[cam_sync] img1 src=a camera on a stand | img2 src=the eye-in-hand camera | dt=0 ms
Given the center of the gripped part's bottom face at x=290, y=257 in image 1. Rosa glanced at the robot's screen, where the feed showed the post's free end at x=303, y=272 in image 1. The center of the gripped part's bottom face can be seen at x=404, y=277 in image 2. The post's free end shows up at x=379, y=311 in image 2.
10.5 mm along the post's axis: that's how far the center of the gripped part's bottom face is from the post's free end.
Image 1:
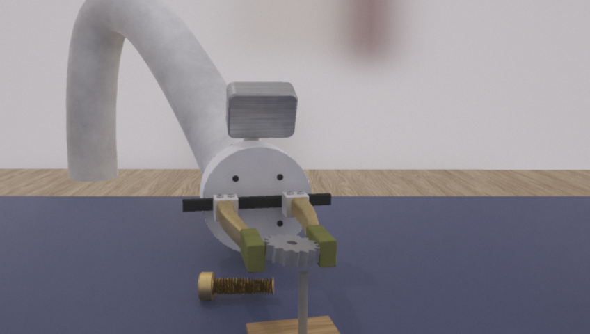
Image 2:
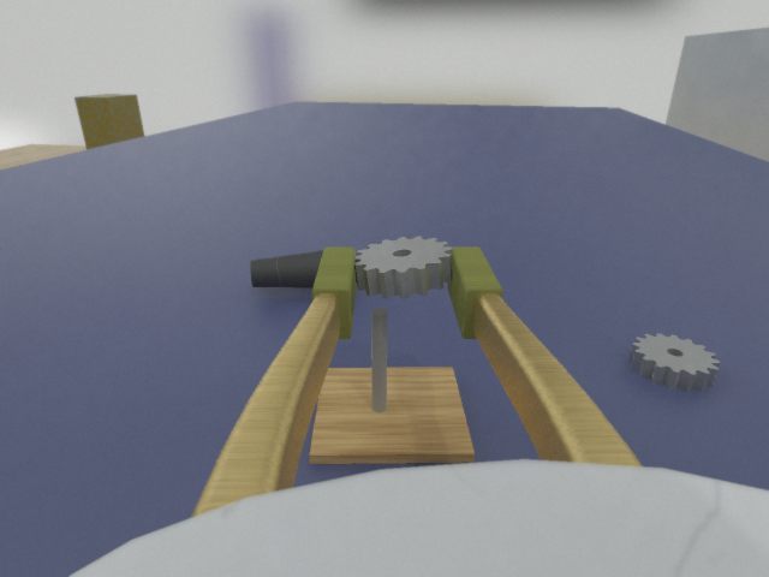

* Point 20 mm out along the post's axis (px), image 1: x=303, y=237
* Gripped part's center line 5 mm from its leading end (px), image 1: x=291, y=248
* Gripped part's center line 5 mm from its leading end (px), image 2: x=403, y=262
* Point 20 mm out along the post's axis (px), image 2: x=379, y=252
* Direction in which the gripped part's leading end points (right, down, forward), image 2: [0.11, 0.91, 0.41]
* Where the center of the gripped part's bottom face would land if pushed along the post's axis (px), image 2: x=404, y=307
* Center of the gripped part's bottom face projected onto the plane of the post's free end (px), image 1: x=290, y=275
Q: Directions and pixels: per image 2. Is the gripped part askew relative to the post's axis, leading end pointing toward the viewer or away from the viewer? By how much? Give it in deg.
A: 0°
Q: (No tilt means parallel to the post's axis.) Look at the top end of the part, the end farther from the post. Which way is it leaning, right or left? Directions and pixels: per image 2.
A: Left
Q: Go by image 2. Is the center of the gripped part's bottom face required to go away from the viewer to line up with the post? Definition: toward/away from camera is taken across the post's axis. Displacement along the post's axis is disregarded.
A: No
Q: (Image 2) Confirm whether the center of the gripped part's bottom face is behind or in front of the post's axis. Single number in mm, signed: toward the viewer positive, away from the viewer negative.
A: -3.2
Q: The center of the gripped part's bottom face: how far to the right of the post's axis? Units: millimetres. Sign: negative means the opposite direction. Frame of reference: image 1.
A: -7.1
